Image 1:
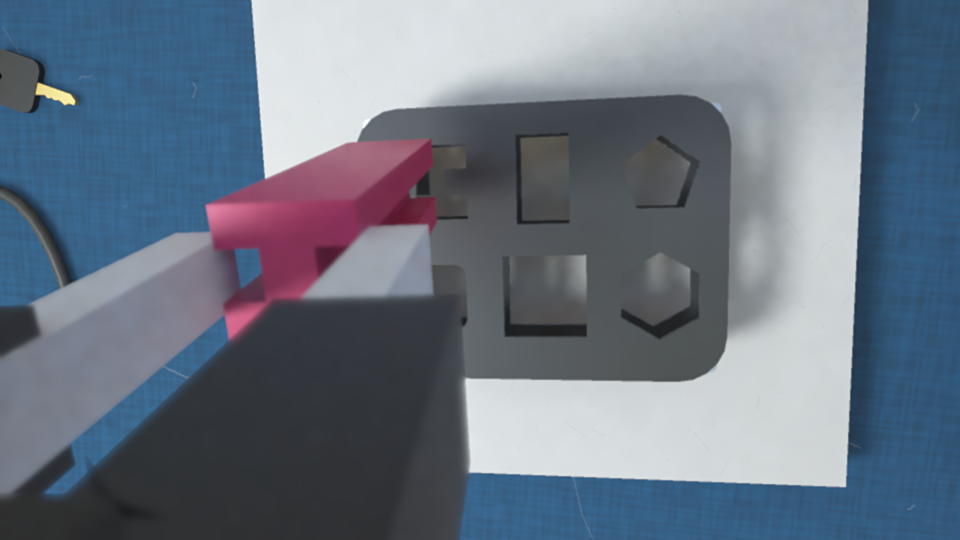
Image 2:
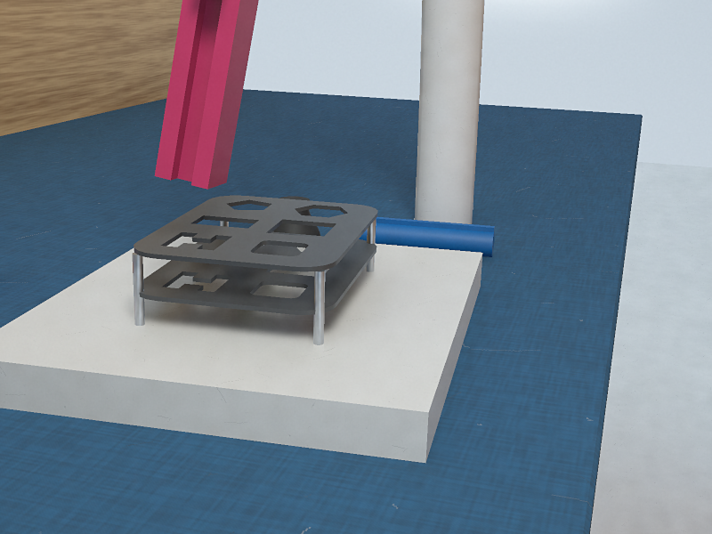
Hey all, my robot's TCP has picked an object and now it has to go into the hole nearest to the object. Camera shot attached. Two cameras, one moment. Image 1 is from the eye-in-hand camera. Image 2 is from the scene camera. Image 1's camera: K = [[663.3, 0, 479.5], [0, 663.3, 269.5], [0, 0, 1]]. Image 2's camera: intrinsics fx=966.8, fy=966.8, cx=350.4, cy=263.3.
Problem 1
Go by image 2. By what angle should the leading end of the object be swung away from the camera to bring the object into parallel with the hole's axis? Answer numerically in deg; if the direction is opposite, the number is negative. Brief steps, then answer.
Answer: If it were straight, the object would be seen about 78° from end-on
It's seen about 80° from end-on
Its back end leans 80 - 78 = 2° further from the camera, so its leading end points nearer to the camera
Final answer: 2

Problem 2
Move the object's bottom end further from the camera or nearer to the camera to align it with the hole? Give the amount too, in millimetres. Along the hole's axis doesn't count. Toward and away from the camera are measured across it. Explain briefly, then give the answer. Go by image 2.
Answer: Image 2: leading end at (191, 179), hole at (197, 240)
Image 1: leading end at (392, 182), hole at (430, 182)
Let g be the gap along the axis, d the offset away from image 2's camera, and s the offset to the right in image 2
s ≈ -2.3 mm
In image 2 it looks 29.7 mm out along the axis: 0.96 g + 0.26 d = 29.7
In image 1 it looks 11.9 mm out along the axis: 0.23 g - 0.91 d - 0.34 s = 11.9
Solving: g = 32.1 mm, d = -4.1 mm
Final answer: further, 4.1 mm
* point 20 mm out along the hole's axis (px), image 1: (416, 183)
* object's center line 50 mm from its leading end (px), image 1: (354, 216)
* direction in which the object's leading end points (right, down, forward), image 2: [-0.20, 0.95, 0.23]
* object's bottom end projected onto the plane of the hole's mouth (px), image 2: (192, 243)
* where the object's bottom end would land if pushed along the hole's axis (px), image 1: (417, 181)

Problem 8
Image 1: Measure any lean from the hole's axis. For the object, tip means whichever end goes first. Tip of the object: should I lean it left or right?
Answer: Right.

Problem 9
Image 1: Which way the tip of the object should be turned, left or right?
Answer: It should be turned to the right.
